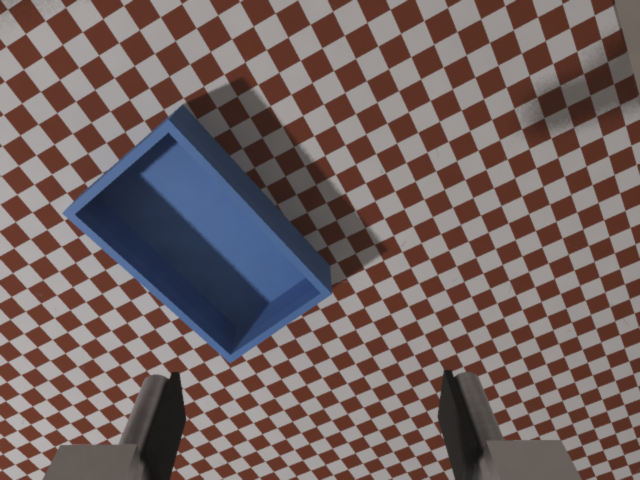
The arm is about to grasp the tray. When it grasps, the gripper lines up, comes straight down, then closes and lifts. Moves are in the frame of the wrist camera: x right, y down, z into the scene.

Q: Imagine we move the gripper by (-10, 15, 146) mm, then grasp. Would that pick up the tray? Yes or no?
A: No
